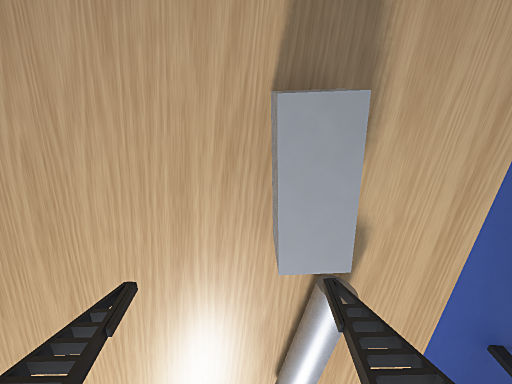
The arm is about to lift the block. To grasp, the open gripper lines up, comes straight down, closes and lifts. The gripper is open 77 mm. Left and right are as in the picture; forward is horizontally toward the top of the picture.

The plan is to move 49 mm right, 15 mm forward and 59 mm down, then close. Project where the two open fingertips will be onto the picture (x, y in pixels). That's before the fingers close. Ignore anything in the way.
[254, 197] and [382, 195]

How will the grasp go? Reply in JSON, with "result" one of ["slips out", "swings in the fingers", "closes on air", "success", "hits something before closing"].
{"result": "closes on air"}

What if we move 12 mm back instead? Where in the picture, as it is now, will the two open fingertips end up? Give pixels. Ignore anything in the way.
[142, 308] and [320, 305]

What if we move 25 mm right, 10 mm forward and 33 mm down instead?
[207, 225] and [356, 223]

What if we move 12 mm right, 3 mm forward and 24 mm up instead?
[144, 327] and [377, 322]

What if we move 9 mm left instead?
[116, 285] and [301, 282]
